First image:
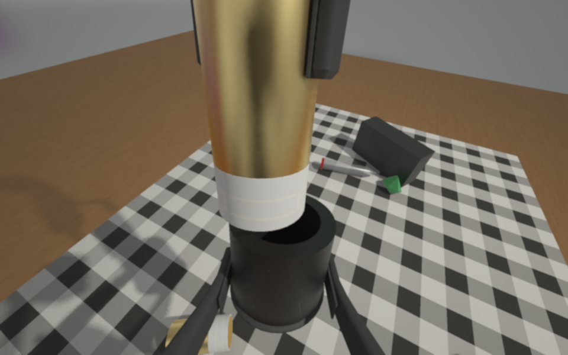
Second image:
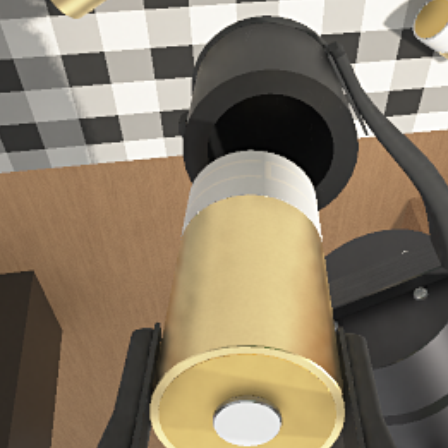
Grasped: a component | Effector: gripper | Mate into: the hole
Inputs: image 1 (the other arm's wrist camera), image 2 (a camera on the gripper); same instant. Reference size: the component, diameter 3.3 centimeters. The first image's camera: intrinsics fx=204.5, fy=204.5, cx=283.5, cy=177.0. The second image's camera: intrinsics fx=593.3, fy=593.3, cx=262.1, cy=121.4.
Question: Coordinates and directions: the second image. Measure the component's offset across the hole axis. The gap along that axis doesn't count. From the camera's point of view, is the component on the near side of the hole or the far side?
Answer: The far side.

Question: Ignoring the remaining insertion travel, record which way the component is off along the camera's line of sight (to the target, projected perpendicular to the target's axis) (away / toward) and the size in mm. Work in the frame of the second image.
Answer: Away, 9.5 mm

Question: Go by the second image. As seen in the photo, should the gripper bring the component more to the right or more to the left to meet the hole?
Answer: It should bring it more to the right.

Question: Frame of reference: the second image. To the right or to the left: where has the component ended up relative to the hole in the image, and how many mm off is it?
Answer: To the left, 5.2 mm

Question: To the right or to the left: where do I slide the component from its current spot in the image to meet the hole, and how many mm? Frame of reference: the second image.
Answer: To the right, 5.2 mm
